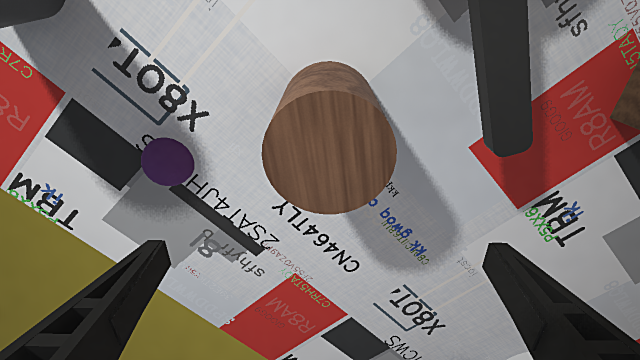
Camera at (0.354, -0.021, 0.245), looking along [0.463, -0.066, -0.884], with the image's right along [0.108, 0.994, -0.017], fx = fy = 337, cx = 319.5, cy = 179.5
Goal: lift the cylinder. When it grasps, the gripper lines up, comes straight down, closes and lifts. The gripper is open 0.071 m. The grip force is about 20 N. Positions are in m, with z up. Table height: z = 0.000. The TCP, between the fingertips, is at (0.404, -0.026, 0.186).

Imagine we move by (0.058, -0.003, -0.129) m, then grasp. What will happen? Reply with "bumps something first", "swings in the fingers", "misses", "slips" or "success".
slips

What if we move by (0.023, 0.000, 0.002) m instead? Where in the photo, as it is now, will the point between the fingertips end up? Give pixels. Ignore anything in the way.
(334, 328)

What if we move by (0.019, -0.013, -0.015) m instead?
(289, 273)

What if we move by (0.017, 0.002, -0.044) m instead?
(336, 210)

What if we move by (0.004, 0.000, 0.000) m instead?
(327, 268)
